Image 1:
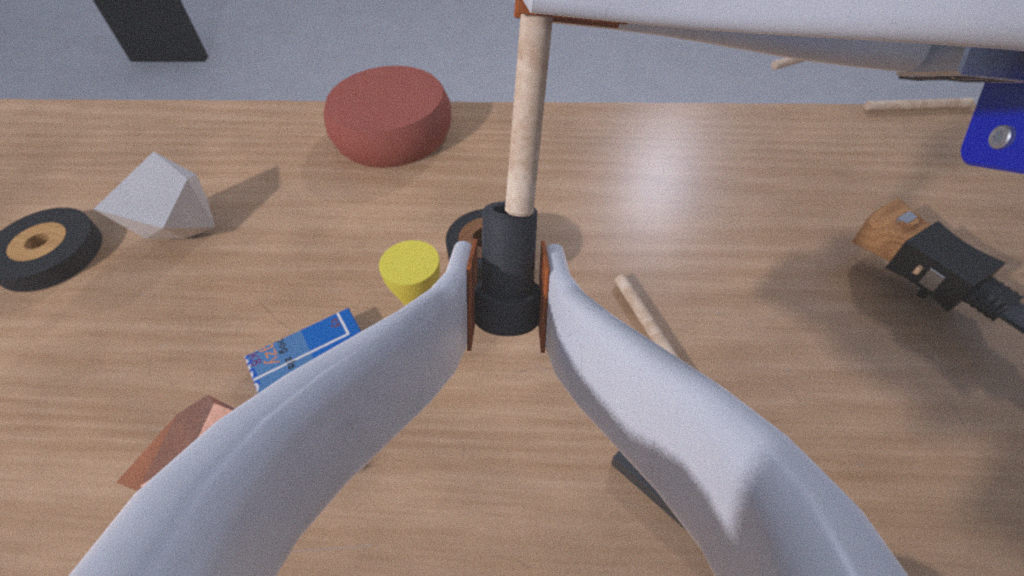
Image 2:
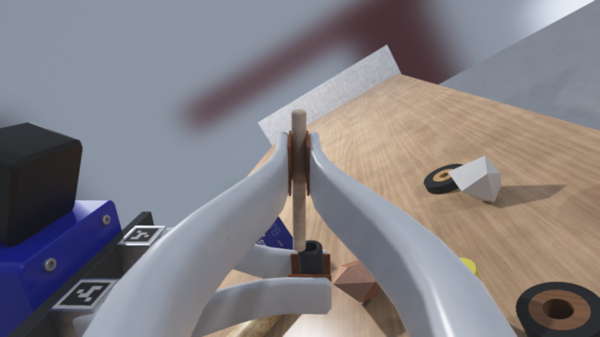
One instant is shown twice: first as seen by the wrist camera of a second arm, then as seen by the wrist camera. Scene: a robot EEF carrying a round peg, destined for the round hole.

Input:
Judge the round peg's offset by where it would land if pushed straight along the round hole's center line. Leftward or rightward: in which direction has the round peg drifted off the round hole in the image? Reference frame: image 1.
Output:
Rightward
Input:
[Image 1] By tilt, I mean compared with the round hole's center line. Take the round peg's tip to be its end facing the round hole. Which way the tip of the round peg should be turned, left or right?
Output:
It should be turned to the right.
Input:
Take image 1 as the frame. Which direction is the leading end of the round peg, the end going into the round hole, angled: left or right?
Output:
left
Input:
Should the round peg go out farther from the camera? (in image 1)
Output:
Yes
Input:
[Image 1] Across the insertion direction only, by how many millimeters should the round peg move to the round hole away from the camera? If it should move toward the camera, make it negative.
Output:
+4.1 mm
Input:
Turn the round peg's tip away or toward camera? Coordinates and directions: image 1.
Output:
away
